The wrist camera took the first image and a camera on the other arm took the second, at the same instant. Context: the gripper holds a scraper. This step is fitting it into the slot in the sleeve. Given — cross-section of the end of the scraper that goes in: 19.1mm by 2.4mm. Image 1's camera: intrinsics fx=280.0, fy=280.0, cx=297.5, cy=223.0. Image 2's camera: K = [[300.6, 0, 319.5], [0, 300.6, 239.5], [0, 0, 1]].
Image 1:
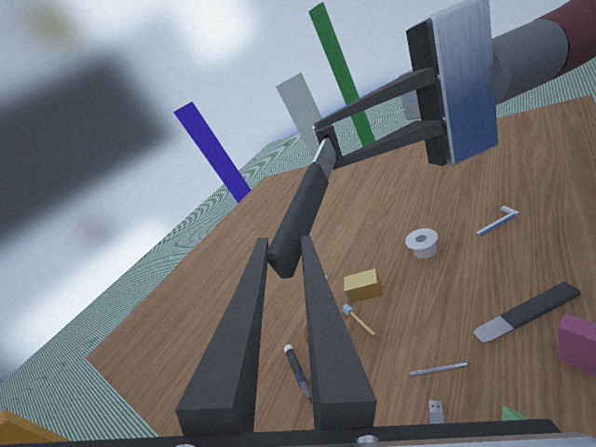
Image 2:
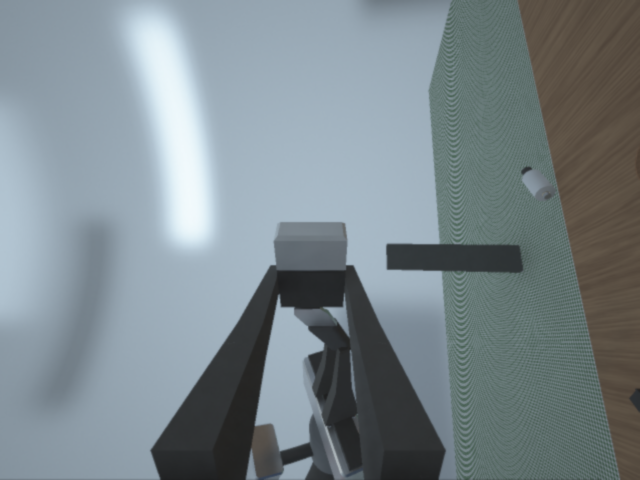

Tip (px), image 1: (331, 145)
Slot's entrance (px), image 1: (330, 147)
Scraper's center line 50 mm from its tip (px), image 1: (314, 185)
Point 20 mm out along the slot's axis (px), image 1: (334, 152)
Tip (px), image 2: (306, 308)
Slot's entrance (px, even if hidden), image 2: (312, 297)
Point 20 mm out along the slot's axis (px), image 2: (312, 323)
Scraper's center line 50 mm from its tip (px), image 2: (326, 328)
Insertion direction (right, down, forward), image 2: [0.00, -0.82, -0.57]
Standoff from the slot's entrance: 7.1 mm
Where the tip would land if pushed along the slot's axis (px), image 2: (306, 298)
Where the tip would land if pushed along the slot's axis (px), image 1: (330, 144)
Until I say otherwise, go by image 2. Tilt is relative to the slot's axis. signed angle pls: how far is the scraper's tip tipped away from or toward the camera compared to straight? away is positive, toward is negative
-26°
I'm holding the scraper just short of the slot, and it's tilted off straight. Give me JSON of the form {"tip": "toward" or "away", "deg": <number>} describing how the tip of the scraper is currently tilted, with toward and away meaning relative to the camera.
{"tip": "toward", "deg": 26}
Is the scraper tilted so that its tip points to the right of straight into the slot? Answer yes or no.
no
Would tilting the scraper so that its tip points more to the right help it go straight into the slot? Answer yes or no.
yes
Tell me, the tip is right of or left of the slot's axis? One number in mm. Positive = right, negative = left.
-2.9
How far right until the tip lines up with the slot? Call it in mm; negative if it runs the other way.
2.9
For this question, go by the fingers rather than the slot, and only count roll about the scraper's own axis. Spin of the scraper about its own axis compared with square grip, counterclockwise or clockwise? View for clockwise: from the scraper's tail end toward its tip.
Counterclockwise
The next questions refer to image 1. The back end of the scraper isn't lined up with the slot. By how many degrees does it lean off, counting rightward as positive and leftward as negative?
-19°
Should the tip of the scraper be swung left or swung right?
It should be swung left.
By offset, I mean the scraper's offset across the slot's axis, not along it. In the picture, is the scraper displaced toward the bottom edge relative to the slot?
No
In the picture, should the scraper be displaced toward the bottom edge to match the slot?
Yes
